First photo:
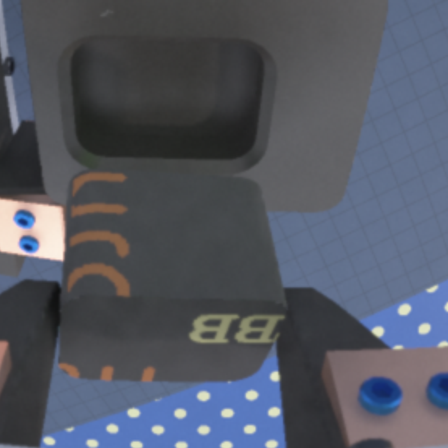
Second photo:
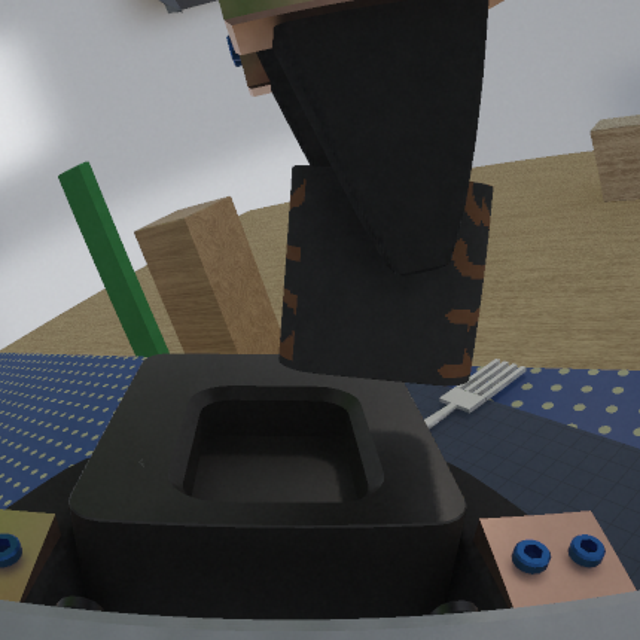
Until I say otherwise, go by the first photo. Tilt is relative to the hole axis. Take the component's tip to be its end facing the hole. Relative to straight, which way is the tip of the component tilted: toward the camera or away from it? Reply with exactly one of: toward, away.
toward

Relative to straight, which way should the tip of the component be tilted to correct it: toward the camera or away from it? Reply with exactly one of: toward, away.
away

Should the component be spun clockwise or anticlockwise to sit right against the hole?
anticlockwise

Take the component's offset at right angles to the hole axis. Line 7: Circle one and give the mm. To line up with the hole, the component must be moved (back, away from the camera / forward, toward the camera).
Forward, toward the camera, 14 mm

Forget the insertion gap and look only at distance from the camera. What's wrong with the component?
Too far from the camera.

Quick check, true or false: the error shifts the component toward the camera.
False

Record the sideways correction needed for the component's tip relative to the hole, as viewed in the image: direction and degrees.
Right, 4.8°

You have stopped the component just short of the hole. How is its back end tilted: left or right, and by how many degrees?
Right, 4.8°

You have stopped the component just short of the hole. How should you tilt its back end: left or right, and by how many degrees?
Left, 4.8°

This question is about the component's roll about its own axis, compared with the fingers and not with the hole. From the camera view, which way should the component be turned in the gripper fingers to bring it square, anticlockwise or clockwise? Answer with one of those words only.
anticlockwise

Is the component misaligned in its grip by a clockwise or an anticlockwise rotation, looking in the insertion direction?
Clockwise
